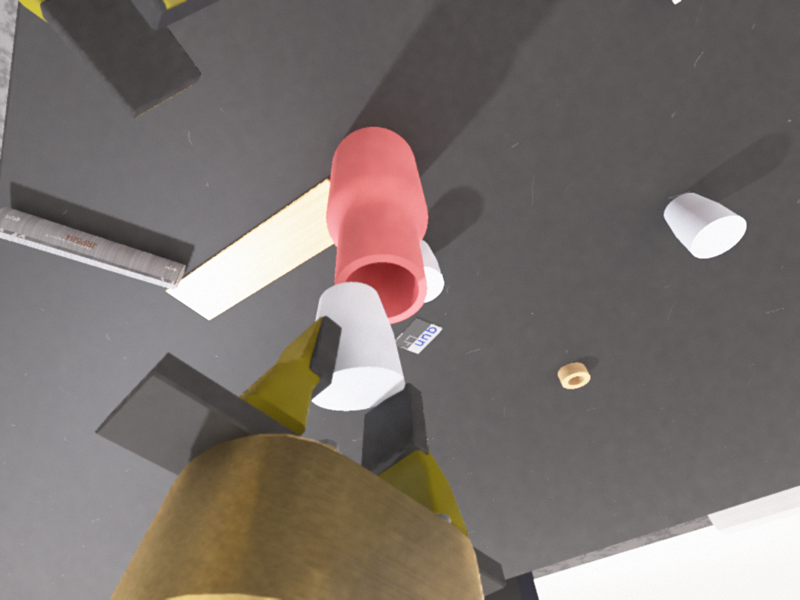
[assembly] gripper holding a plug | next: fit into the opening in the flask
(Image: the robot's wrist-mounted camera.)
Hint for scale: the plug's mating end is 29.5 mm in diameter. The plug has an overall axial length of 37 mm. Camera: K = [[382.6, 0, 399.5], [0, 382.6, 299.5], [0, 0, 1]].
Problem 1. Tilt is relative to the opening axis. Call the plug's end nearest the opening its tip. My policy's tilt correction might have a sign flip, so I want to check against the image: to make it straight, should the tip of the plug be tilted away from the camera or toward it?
The tip should be tilted away from the camera.
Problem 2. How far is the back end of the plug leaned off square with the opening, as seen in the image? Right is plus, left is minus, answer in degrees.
5°
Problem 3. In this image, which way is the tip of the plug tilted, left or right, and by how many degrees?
Left, 5 degrees
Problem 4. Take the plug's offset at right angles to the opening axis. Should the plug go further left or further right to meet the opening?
right
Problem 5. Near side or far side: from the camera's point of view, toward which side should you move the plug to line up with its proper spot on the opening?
Near side
